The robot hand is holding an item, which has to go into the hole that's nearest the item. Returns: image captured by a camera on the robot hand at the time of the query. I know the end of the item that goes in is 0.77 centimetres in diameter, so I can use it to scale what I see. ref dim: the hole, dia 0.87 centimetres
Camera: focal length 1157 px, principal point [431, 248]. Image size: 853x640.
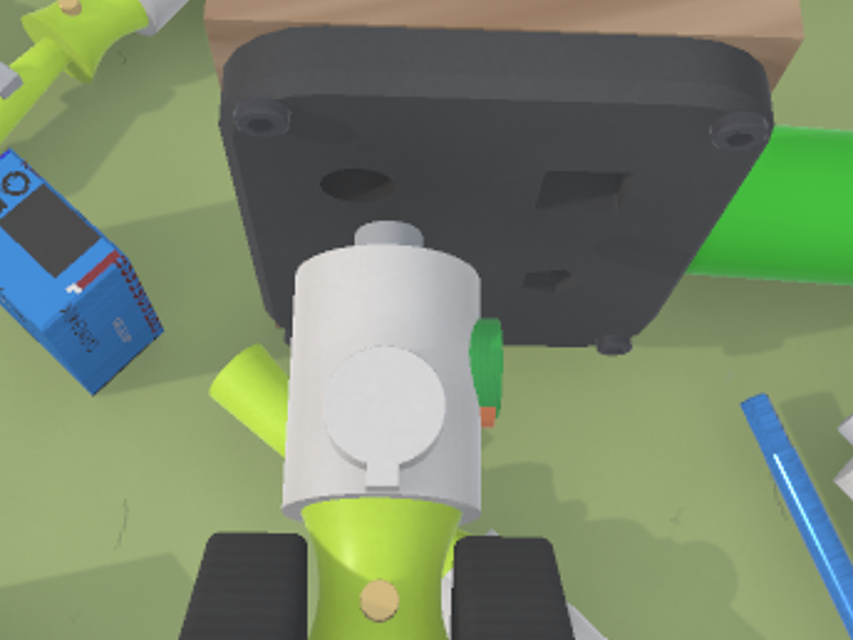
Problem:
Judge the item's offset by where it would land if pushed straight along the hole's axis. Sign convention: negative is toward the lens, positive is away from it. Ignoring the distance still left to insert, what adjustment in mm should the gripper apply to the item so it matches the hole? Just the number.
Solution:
2.4

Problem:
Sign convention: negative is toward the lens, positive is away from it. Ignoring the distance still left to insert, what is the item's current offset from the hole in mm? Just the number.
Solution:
-2.4

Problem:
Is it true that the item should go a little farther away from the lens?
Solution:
Yes

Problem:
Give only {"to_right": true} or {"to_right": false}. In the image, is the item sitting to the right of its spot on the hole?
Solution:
{"to_right": true}

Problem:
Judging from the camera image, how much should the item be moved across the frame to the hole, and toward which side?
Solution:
3.8 mm toward the left

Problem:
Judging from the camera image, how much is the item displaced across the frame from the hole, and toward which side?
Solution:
3.8 mm toward the right
